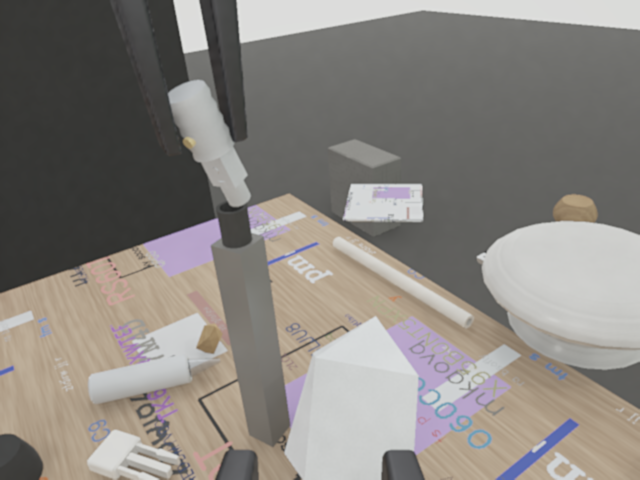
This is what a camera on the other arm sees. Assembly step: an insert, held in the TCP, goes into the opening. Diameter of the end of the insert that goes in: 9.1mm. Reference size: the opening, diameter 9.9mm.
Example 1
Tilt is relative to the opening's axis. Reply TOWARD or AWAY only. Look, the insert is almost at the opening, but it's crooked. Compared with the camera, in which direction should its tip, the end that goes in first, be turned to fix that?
TOWARD
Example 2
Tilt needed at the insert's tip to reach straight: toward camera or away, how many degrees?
Toward, 8°
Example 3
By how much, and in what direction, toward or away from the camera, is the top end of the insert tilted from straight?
8° toward the camera
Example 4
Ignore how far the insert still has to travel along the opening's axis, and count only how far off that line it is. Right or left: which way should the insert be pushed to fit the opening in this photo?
It should be pushed to the left.
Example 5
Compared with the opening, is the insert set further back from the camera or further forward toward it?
Further forward
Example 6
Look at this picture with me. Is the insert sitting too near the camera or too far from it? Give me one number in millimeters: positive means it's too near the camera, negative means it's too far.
+4 mm
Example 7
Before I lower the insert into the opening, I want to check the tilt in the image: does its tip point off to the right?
Yes
